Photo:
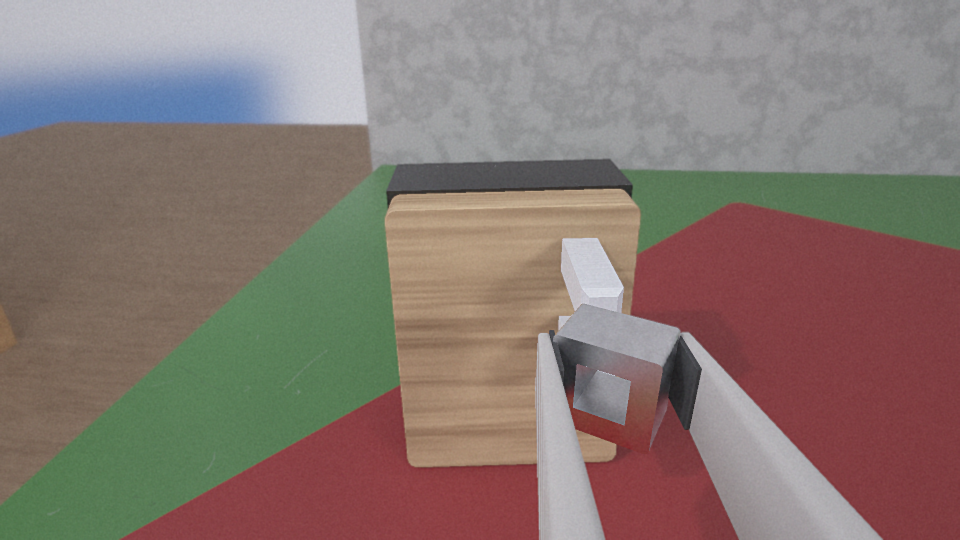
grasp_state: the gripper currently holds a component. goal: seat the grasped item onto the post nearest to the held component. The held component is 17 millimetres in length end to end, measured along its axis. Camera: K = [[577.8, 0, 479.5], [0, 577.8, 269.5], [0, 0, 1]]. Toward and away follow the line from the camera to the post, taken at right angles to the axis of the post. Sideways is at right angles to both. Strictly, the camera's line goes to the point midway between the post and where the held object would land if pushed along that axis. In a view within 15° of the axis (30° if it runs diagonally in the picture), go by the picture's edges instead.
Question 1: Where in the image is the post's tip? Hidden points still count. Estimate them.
(602, 309)
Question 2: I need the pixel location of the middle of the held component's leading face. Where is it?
(623, 357)
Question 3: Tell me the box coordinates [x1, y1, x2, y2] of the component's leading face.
[573, 301, 681, 412]
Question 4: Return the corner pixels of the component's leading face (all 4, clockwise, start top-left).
(580, 301), (681, 328), (666, 412), (573, 382)
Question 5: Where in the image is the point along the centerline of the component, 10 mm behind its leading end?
(610, 377)
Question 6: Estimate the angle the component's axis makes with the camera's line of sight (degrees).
36
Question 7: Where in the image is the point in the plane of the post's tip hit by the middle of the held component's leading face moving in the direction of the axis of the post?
(602, 309)
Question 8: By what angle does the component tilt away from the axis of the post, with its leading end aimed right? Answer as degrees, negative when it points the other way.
28
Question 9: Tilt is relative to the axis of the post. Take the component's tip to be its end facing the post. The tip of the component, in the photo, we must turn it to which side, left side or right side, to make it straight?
left
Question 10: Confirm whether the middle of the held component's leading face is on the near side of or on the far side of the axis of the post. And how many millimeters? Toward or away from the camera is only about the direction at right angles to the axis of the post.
0.2 mm to the near side
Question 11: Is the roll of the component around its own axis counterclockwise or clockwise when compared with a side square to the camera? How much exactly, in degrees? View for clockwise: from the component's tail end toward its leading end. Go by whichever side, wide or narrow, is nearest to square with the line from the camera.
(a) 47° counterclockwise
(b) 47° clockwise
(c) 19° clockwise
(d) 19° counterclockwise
d
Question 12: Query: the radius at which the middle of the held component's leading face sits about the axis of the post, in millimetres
0.2
